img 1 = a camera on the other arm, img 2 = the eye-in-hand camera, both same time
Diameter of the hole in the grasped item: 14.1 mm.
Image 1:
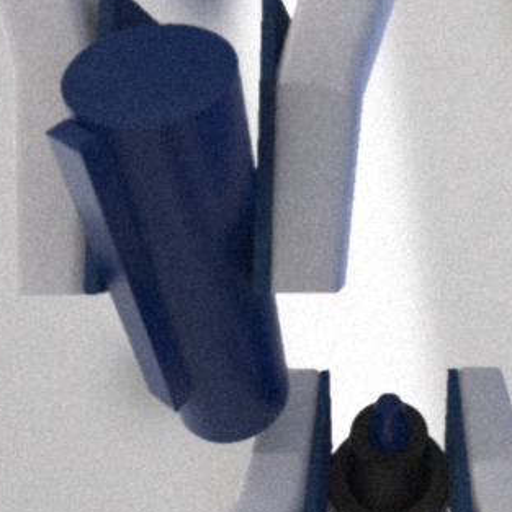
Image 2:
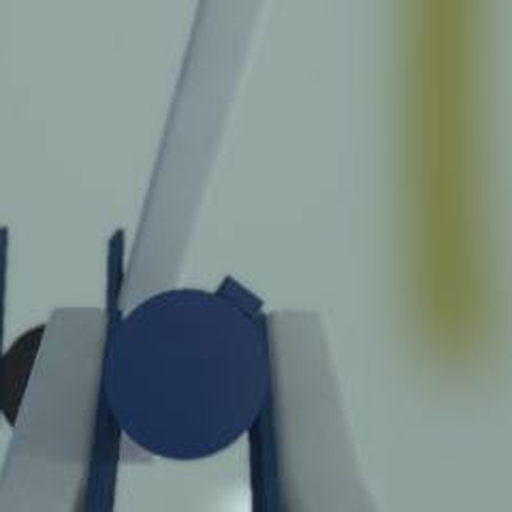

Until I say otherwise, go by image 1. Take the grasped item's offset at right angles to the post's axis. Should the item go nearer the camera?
Yes
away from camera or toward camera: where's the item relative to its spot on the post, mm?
away from camera, 5.0 mm
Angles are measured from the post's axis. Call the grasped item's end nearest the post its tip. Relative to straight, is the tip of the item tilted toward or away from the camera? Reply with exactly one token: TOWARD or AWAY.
AWAY
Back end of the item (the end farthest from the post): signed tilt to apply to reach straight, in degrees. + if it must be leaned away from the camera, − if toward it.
7°
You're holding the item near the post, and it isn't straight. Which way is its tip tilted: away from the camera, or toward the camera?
away
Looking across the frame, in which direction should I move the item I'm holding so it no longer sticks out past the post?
To the right.
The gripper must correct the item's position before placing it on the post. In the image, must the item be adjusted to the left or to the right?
To the right
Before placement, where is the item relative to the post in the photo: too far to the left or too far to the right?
It's too far to the left.
